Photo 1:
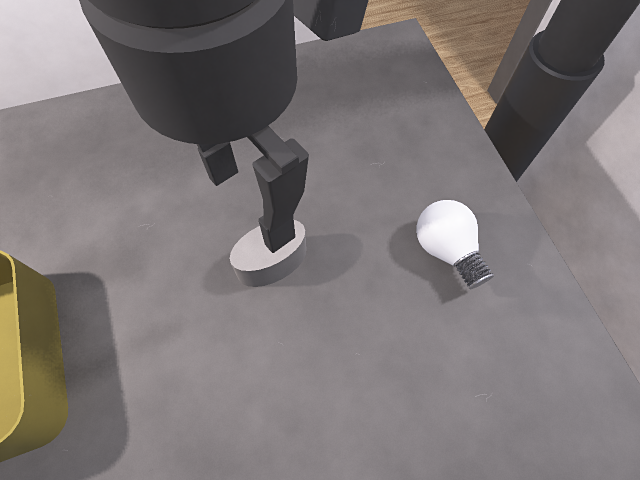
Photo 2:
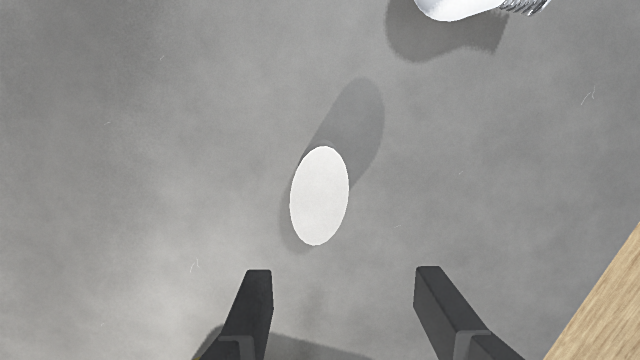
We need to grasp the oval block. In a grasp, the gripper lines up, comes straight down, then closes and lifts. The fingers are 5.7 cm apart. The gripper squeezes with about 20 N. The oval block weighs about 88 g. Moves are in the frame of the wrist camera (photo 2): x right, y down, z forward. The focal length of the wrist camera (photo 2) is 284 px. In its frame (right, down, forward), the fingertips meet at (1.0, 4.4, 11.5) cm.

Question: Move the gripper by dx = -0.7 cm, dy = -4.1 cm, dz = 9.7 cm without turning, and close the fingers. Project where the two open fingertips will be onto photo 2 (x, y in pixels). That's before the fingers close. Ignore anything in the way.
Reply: (285, 184) and (362, 183)

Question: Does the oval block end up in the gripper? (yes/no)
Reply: yes
